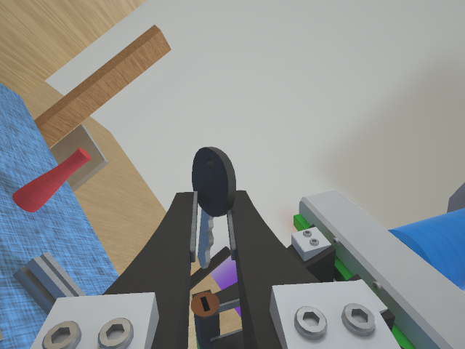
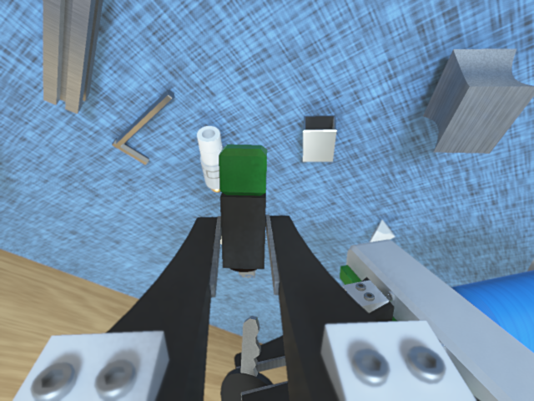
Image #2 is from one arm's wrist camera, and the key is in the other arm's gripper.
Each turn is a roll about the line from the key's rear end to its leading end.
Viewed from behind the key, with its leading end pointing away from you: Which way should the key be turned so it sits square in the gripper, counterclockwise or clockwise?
clockwise

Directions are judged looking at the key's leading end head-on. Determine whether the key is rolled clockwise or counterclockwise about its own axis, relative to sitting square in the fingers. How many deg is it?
clockwise, 31°
